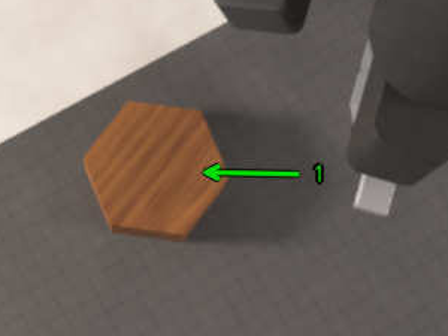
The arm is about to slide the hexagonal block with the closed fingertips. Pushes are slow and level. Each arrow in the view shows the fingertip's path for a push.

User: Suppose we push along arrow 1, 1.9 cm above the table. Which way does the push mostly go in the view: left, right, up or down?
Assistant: left

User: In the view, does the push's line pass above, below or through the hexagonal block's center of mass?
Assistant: Through it

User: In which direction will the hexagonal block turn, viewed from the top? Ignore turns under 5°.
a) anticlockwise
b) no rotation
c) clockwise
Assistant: b
